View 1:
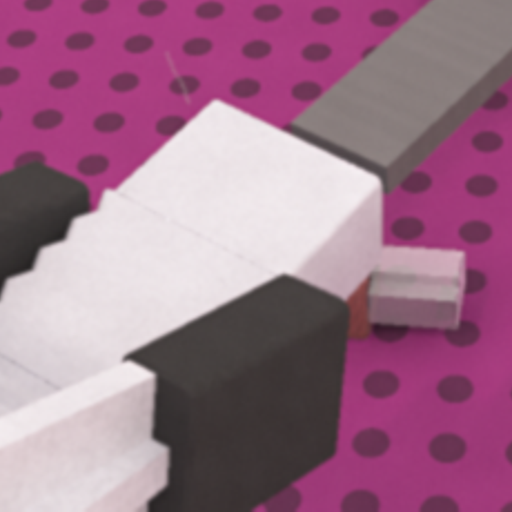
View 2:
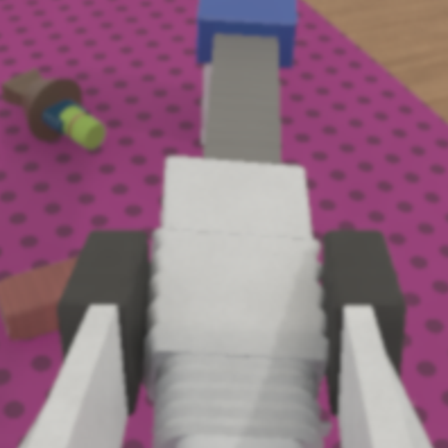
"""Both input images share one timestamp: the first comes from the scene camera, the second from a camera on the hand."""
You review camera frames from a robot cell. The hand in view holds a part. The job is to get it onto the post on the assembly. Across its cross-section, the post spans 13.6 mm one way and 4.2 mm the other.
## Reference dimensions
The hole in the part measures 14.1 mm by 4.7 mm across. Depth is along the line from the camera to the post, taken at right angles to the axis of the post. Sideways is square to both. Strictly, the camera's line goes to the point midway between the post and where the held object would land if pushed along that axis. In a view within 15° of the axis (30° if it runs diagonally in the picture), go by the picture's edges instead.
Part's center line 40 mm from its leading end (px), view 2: (236, 383)
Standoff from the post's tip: 5.5 mm
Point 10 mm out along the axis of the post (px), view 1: (283, 209)
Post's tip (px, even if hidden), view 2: (241, 172)

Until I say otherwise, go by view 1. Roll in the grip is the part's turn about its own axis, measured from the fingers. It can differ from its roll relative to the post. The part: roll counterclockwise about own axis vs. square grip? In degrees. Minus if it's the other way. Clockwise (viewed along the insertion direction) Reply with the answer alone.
-8
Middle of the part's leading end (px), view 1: (297, 179)
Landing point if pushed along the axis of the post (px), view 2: (232, 171)
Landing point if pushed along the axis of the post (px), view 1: (328, 152)
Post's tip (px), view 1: (339, 158)

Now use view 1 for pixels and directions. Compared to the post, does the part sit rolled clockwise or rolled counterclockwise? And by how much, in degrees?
Clockwise, 4 degrees

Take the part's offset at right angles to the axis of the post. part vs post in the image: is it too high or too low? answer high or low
high

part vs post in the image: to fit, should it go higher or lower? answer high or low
low
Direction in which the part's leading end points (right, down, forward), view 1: [0.54, -0.52, 0.66]
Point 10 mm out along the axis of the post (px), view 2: (240, 210)

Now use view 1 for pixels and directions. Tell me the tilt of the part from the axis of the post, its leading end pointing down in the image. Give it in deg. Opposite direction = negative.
-3

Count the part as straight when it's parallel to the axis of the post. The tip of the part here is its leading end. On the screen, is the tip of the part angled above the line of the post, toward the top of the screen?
Yes
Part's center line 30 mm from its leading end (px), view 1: (122, 356)
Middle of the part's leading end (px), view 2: (231, 191)
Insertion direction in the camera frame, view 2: [0.00, -0.65, 0.76]
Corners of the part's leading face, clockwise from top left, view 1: (213, 96), (382, 177), (383, 263), (219, 181)

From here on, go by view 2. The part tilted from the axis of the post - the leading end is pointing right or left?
Left

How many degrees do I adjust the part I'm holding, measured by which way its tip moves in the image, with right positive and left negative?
2°
